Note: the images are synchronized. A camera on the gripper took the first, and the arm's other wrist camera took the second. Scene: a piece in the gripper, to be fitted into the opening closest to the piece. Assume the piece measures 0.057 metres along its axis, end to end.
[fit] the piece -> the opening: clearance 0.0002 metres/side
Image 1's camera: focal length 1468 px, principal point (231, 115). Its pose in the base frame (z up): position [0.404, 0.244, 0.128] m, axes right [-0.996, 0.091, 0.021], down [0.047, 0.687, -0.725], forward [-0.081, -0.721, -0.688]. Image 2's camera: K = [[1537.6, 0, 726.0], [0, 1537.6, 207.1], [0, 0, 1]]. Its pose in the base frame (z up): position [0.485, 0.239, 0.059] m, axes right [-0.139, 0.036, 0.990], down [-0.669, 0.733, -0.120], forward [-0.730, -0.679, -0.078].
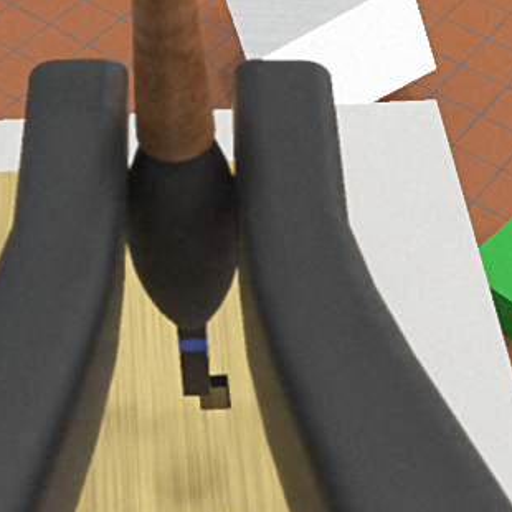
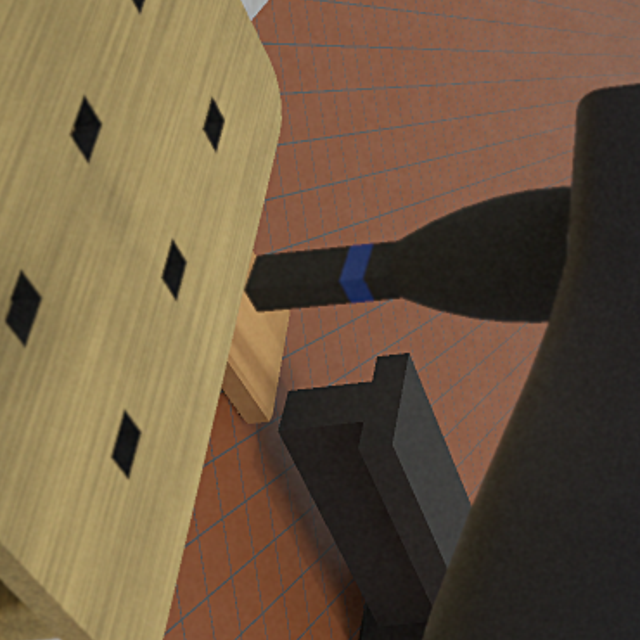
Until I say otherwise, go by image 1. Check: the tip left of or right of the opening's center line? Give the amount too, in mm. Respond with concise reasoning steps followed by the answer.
Tip at (196, 379), opening at (214, 392)
Gap along the axis ≈ 8.7 mm
Pushed straight in, it lands at (196, 431)
Its miss has a component of 17.5 px left
Scale that way ≈ 9.81 px/mm
Offset = 17.5 / 9.81 = 1.8 mm
Answer: left, 1.8 mm

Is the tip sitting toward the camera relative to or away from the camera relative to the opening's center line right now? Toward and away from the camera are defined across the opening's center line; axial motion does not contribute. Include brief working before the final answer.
Image 1: tip at (196, 379), opening at (214, 392)
Image 2: tip at (256, 283), opening at (174, 269)
Let g be the gap along the axis, d the offset away from image 1's camera, and s the offset to the right in image 1
s ≈ -1.8 mm
In image 1 it looks 1.1 mm out along the axis: 0.59 g + 0.81 d + 0.01 s = 1.1
In image 2 it looks 5.9 mm out along the axis: 0.91 g + 0.31 d + 0.27 s = 5.9
Solving: g = 8.7 mm, d = -5.0 mm
Answer: toward

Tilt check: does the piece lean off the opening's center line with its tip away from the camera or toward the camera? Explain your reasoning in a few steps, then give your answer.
If it were straight, the piece would be seen about 36° from end-on
It's seen about 32° from end-on
Its back end leans 36 - 32 = 4° toward the camera, so its tip points away from the camera
Answer: away

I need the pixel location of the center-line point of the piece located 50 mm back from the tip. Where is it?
(165, 6)

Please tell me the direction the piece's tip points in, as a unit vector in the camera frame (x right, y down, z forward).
[0.03, 0.67, 0.74]

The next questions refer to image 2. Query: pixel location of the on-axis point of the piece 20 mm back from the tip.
(496, 259)

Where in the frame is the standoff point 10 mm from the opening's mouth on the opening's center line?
(290, 255)

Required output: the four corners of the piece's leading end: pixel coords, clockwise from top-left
(256, 255), (268, 277), (256, 312), (242, 290)

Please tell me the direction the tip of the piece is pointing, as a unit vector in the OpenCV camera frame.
[-0.98, 0.10, 0.17]

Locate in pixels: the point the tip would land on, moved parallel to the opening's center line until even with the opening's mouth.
(151, 296)
